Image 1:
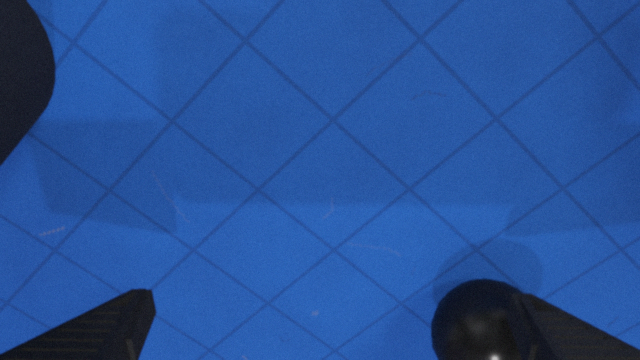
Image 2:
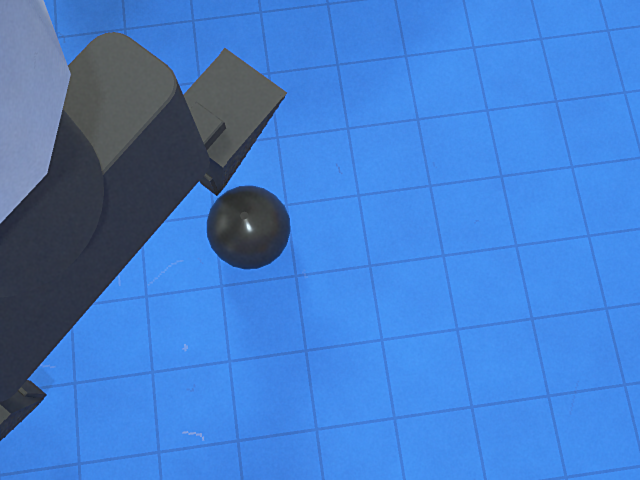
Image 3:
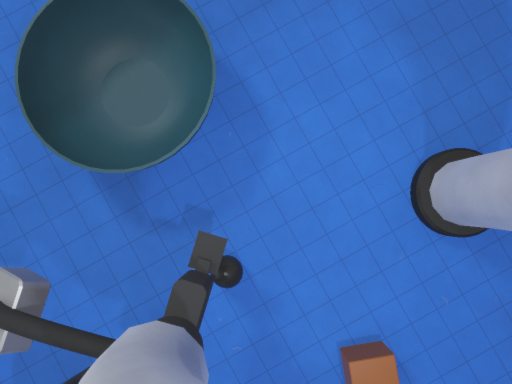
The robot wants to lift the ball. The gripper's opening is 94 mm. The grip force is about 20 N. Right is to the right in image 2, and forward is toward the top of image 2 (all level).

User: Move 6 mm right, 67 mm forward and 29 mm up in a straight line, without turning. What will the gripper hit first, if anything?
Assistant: Nothing
